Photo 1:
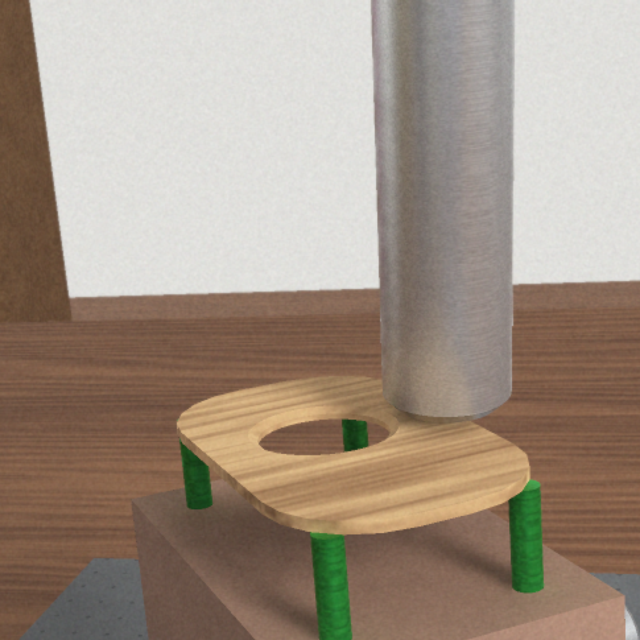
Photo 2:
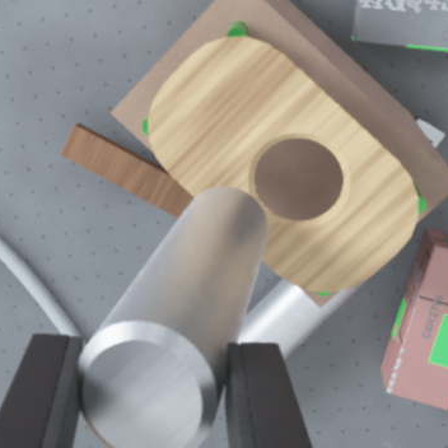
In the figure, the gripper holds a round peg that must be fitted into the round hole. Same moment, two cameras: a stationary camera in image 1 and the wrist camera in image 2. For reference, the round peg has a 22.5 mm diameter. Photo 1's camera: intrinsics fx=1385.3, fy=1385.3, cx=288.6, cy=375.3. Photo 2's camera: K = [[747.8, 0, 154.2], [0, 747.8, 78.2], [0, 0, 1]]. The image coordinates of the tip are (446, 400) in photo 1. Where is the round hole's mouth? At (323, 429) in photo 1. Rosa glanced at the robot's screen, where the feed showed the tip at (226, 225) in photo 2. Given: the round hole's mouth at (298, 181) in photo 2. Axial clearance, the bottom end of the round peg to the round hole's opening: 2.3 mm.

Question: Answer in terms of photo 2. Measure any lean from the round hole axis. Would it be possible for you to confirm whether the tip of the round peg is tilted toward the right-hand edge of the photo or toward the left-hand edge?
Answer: It is tilted toward the right-hand edge.

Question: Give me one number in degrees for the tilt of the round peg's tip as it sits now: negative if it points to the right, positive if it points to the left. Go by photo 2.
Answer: -4°

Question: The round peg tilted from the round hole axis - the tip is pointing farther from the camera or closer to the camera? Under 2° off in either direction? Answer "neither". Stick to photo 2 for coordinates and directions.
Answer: Farther

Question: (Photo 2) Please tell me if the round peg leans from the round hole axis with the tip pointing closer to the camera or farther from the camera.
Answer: Farther

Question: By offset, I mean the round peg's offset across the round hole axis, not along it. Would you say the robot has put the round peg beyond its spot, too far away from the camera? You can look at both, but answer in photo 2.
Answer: Yes
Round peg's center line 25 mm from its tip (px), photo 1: (445, 265)
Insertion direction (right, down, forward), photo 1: [0.08, 0.96, 0.28]
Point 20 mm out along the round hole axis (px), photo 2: (300, 209)
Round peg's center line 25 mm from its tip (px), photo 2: (211, 256)
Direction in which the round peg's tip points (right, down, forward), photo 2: [0.24, -0.10, 0.97]
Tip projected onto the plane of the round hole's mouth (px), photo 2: (227, 222)
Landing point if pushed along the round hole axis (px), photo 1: (447, 413)
